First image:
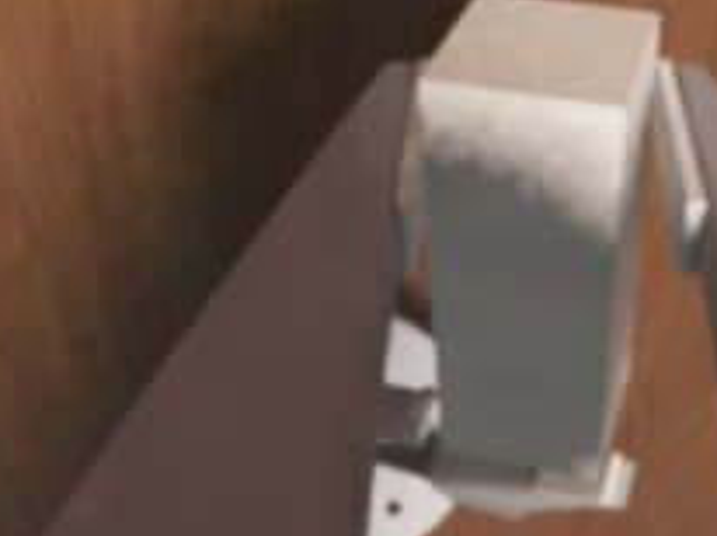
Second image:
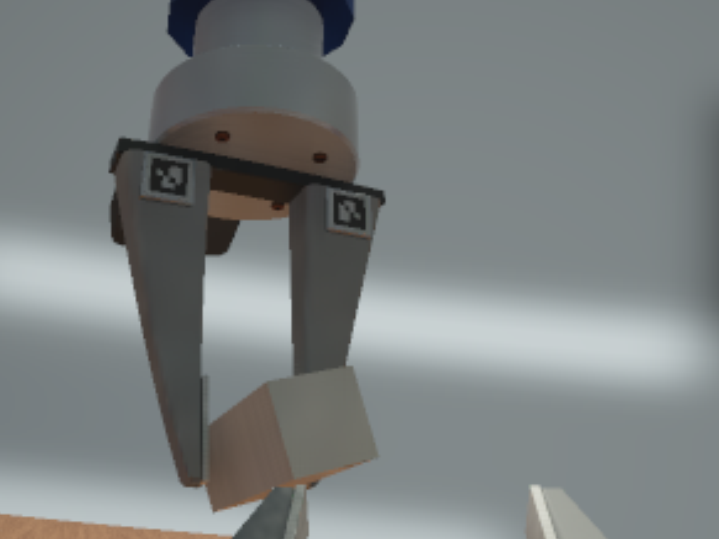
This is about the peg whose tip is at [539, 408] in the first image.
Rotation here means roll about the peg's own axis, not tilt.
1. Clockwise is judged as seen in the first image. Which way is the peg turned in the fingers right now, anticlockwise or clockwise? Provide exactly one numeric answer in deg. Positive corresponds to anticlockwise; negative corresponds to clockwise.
-15
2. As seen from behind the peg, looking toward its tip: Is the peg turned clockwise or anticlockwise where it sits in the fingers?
clockwise
